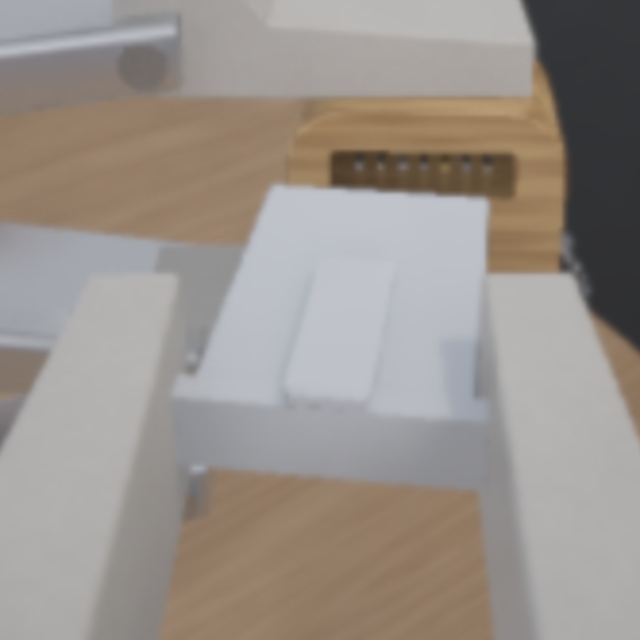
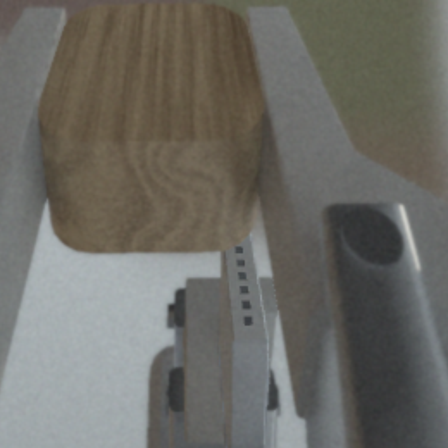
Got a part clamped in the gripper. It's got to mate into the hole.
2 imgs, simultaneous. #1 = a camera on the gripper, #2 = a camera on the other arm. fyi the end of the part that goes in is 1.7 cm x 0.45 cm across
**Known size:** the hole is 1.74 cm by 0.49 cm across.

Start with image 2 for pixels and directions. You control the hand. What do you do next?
Tilt the part's back end 5.2 degrees away from the viewer, pivoting on its tip. Move the part 6.2 mm to the left and 3.0 mm away from the viewer. Then slide it straight in.
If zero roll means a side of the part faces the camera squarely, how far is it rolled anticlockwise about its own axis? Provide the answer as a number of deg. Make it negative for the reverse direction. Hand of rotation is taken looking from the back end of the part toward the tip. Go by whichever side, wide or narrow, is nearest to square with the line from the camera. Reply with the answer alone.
-8.6
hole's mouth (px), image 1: (423, 175)
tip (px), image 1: (379, 215)
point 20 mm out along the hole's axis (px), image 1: (425, 305)
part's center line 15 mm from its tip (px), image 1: (352, 332)
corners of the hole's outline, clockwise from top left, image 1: (329, 150), (519, 153), (516, 199), (329, 196)
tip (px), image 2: (242, 276)
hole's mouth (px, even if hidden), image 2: (200, 161)
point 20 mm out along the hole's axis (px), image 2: (198, 267)
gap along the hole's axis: 16.6 mm
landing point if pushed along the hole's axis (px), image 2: (247, 184)
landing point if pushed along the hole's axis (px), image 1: (384, 118)
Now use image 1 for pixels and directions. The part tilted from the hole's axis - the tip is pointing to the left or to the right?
right
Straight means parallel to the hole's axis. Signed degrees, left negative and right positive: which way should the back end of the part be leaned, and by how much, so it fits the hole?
+5.3°
